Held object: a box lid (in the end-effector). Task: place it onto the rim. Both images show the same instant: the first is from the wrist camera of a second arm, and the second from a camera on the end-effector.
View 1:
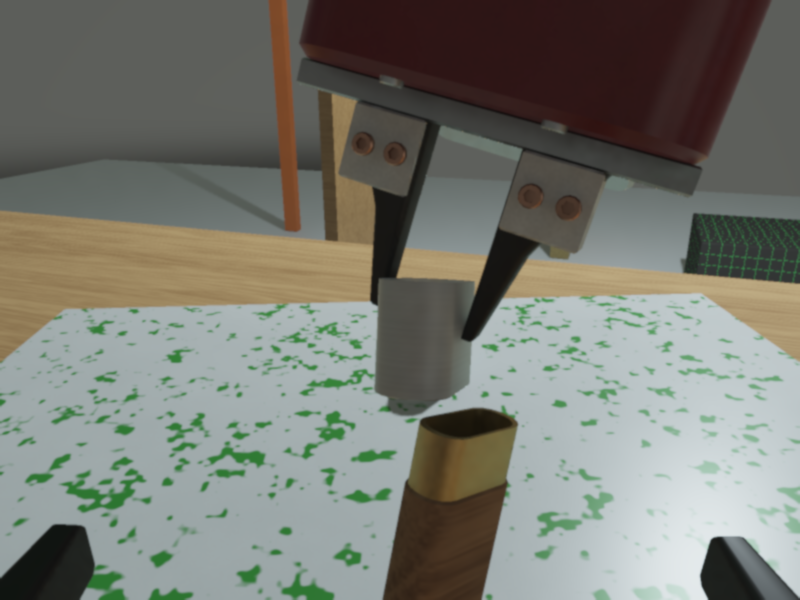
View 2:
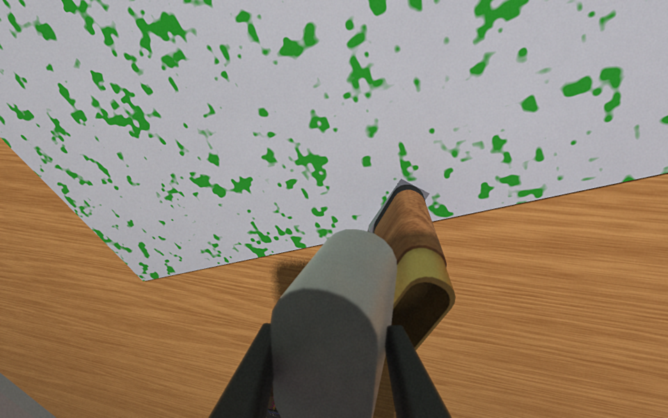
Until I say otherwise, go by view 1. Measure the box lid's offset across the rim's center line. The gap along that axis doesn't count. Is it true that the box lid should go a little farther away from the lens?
No

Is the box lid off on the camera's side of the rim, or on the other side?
the other side

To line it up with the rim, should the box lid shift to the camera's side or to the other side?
the camera's side

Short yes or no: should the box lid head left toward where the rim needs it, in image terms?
No

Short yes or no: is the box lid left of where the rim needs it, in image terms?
Yes

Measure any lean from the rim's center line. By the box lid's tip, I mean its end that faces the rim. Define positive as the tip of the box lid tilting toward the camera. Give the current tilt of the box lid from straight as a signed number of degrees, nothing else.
6

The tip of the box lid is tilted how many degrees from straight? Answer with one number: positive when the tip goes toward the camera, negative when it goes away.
+6°

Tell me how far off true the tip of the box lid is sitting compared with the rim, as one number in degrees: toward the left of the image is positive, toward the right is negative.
-8°
